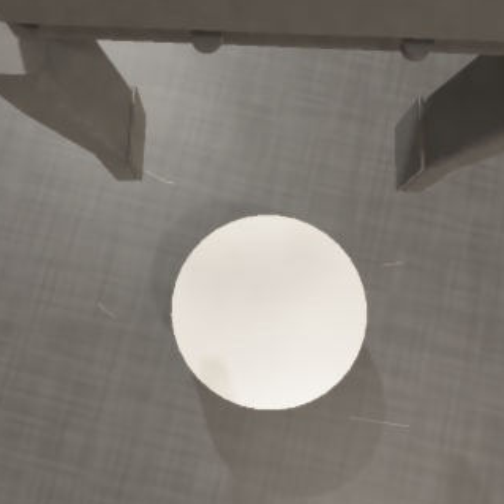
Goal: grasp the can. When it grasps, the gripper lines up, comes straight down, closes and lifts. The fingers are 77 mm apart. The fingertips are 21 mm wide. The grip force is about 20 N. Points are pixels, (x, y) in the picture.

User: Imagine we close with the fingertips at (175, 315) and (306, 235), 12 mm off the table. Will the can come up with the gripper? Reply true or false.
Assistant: false
